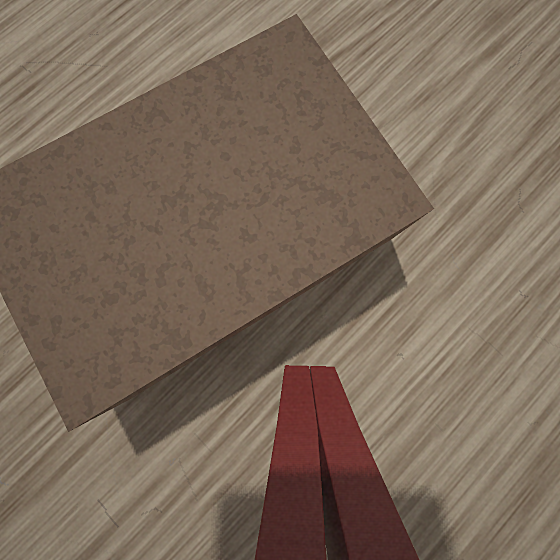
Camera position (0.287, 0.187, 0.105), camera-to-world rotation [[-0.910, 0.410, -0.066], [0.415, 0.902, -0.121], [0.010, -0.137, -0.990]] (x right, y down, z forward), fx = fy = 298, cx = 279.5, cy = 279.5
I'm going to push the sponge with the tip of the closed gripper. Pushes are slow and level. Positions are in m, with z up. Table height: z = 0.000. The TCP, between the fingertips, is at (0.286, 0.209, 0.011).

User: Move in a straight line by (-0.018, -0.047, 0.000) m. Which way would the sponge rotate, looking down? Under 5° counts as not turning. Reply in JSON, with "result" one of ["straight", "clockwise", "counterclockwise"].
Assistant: {"result": "counterclockwise"}

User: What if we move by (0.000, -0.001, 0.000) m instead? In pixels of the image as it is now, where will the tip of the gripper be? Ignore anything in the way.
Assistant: (306, 384)

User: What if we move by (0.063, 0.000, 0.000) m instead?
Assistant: (112, 481)

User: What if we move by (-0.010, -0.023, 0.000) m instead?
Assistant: (305, 306)
